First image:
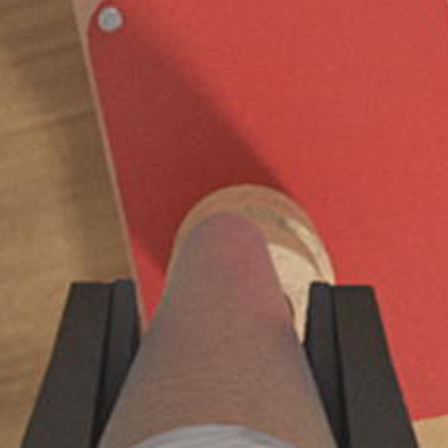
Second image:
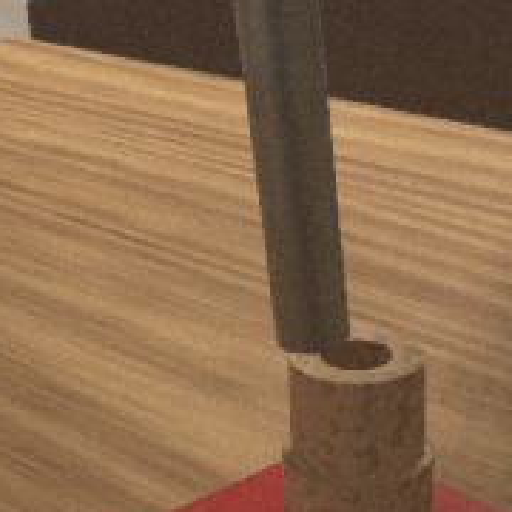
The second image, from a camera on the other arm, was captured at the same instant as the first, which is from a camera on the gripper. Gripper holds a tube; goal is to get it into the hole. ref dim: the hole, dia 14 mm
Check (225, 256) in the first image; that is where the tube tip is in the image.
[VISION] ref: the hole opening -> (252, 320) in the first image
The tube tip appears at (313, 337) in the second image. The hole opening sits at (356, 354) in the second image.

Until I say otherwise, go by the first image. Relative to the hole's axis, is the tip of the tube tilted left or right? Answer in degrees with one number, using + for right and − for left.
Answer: 0
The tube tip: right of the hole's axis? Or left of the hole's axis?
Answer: Left
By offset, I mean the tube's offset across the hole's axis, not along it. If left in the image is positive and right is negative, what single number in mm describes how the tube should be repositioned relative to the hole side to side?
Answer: -4.3 mm
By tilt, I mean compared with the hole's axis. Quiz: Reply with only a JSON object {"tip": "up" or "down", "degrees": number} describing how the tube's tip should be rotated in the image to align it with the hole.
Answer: {"tip": "up", "degrees": 5}
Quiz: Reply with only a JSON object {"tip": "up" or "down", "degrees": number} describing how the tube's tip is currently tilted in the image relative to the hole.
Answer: {"tip": "down", "degrees": 5}
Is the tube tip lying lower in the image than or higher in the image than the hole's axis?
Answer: Higher
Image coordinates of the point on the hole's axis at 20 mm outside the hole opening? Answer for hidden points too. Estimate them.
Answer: (255, 355)
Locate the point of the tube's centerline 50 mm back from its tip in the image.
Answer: (223, 307)
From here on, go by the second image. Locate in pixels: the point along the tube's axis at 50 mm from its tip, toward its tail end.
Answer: (283, 61)
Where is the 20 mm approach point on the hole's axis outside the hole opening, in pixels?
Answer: (355, 255)
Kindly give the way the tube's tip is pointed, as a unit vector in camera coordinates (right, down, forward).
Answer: [0.11, 0.85, 0.51]
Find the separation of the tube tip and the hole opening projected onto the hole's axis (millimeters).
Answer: 8.2 mm
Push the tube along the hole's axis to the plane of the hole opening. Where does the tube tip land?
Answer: (314, 378)
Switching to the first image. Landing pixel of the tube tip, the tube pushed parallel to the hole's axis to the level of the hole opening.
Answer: (225, 246)
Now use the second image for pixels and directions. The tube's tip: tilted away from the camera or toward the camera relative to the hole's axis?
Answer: Away
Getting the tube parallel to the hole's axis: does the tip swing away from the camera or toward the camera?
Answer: Toward
